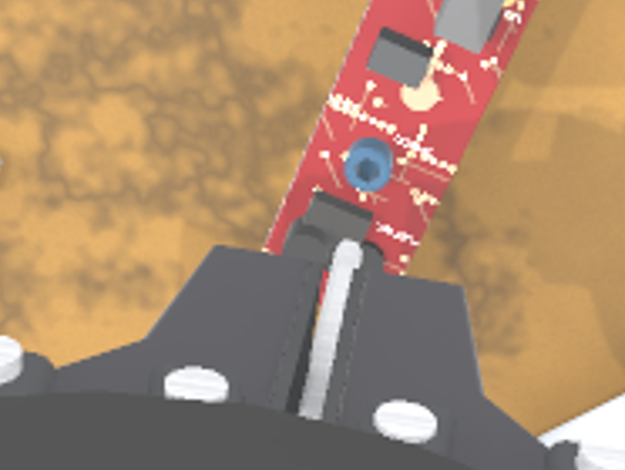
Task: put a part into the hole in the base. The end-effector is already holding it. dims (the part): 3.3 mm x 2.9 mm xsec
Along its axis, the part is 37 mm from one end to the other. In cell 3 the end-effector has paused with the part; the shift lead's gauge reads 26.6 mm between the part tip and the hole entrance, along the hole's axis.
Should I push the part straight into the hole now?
No. Turn the part 15° clockwise, as seen from its tail end. Then guide it straight in.
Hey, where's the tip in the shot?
(349, 250)
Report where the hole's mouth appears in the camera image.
(367, 171)
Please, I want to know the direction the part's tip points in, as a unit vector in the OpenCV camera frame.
[0.04, -0.42, 0.91]
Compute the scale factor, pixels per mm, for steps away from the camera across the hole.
6.5
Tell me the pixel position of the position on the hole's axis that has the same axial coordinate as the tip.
(349, 250)
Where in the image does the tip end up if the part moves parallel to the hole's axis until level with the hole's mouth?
(367, 171)
